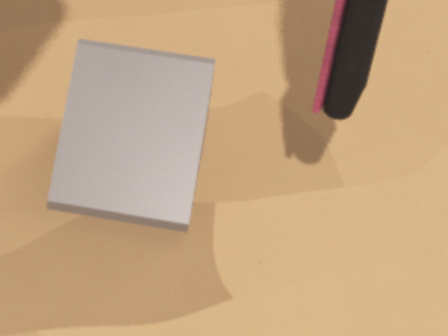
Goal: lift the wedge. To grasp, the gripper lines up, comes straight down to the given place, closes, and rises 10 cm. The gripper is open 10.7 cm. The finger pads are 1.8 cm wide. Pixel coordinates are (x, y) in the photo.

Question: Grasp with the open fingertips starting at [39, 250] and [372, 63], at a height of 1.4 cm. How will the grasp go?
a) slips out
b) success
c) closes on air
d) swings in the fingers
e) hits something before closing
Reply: a
